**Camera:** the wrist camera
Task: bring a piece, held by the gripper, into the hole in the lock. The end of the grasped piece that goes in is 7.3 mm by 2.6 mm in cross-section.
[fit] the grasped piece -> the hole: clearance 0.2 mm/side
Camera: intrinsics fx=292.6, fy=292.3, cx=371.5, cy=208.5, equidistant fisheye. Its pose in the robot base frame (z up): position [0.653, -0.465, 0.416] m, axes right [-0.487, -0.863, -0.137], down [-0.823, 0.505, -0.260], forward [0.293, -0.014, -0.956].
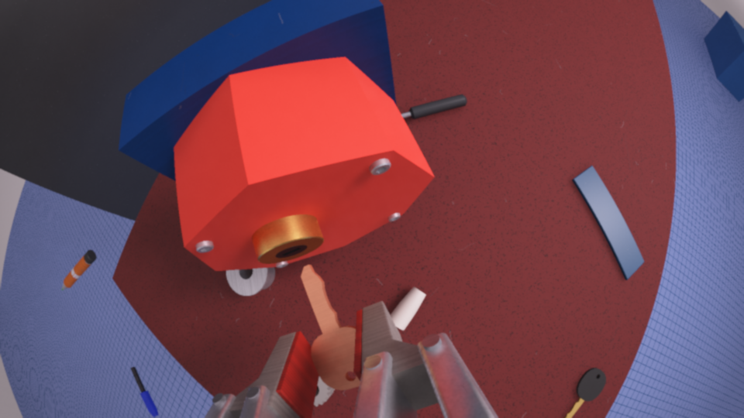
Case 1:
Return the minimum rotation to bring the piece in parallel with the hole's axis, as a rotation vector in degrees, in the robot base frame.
[0, -1, -1]

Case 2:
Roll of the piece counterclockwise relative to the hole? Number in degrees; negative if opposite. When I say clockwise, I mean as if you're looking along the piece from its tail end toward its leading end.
3

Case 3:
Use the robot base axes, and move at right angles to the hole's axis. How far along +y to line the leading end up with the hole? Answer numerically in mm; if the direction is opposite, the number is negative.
4

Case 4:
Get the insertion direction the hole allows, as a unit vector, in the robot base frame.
[0.99, -0.13, 0.00]

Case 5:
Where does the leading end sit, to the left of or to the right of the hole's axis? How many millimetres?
4 mm right

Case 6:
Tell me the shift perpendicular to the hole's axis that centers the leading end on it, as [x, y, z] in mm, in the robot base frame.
[0.6, 4.4, 0.0]

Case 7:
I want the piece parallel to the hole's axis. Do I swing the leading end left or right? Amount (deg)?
1° right

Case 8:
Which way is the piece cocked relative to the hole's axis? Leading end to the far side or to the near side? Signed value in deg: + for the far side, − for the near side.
1
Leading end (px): (307, 265)
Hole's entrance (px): (291, 251)
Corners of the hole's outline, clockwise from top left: (281, 254), (298, 247), (301, 248), (284, 255)
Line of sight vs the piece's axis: 78°
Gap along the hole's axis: 8 mm
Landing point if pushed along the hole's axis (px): (301, 247)
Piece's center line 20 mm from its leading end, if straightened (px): (325, 315)
